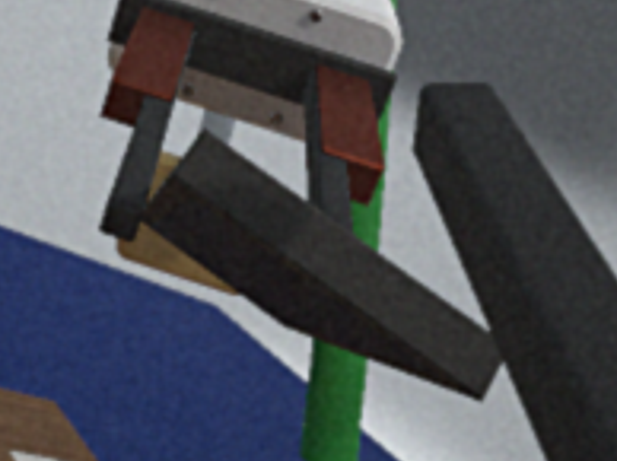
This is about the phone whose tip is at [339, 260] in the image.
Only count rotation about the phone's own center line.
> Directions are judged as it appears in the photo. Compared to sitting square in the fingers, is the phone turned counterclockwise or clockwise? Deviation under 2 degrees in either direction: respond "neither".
clockwise
